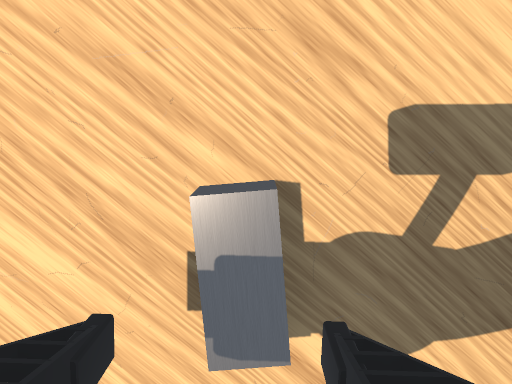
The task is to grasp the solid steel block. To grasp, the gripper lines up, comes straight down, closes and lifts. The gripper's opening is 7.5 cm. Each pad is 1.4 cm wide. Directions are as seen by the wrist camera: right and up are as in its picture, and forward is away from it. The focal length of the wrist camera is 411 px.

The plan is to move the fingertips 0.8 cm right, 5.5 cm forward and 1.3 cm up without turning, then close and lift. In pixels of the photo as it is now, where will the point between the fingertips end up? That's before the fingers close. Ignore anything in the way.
[243, 274]

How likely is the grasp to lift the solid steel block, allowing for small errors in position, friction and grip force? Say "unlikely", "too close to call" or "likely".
likely

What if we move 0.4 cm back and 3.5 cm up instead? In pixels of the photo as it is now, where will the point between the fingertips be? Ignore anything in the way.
[217, 243]

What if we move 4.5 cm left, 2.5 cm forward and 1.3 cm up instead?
[116, 287]

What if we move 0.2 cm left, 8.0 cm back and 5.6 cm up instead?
[159, 174]

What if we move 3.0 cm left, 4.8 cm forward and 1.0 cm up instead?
[164, 281]

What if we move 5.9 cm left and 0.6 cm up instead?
[56, 322]

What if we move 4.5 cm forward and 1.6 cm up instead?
[226, 270]
